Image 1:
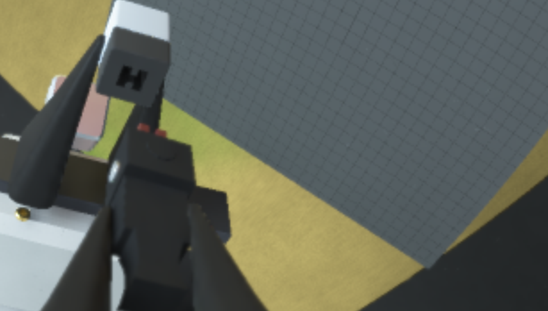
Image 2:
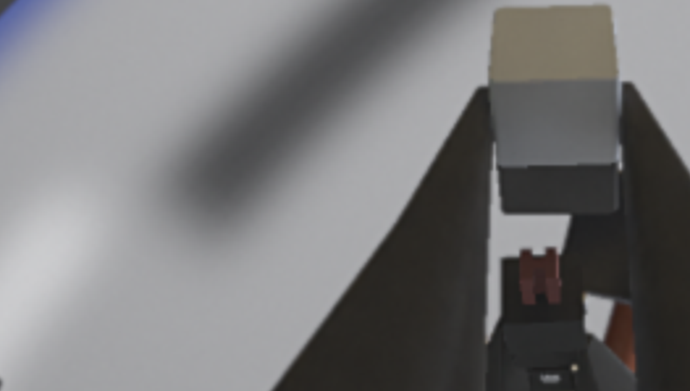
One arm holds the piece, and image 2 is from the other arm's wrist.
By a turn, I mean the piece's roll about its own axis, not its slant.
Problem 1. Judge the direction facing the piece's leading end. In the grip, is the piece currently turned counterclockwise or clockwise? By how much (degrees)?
22.6 deg counterclockwise
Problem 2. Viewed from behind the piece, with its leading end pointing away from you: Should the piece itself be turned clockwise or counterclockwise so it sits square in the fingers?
Counterclockwise
